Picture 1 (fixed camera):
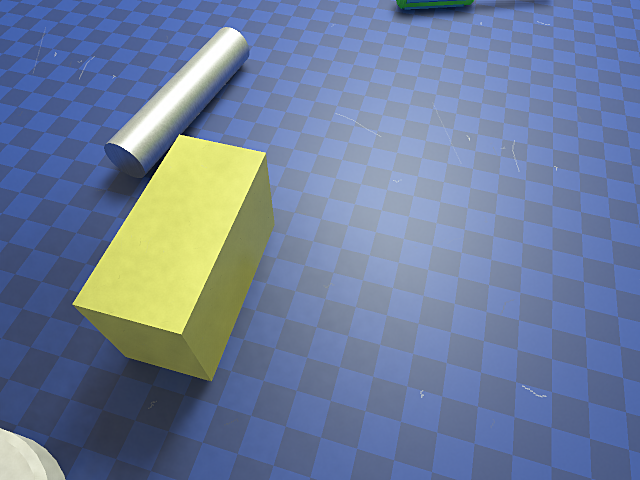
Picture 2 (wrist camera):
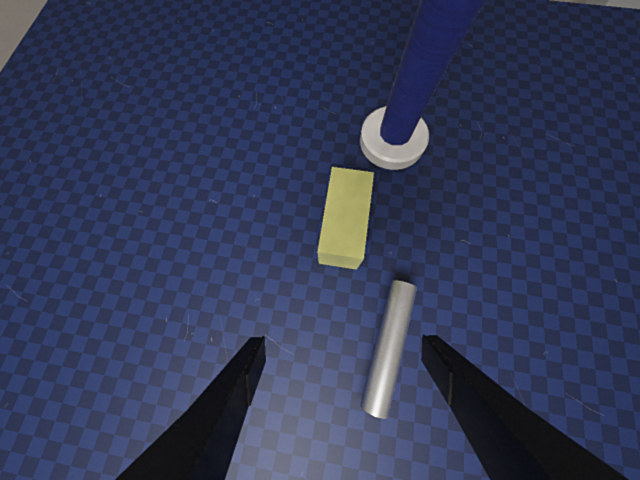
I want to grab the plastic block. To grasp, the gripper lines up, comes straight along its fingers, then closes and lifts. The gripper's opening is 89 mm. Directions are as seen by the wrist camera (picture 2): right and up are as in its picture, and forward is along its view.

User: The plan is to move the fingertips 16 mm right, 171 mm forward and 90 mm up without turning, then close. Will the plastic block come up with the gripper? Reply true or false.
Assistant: true

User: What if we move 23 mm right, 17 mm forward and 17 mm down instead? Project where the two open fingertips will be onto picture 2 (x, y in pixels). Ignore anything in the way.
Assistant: (307, 364) and (447, 363)

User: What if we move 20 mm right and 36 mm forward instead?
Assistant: (304, 327) and (430, 326)

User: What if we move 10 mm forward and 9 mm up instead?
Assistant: (269, 327) and (414, 326)

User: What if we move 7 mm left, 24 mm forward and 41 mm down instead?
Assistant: (263, 394) and (396, 393)

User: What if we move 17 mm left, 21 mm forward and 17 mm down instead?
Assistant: (246, 360) and (382, 359)

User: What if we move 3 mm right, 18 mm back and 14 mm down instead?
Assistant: (264, 390) and (442, 389)

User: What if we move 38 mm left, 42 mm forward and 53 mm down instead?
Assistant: (226, 396) and (347, 396)

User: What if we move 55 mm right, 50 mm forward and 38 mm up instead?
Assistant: (350, 272) and (467, 270)
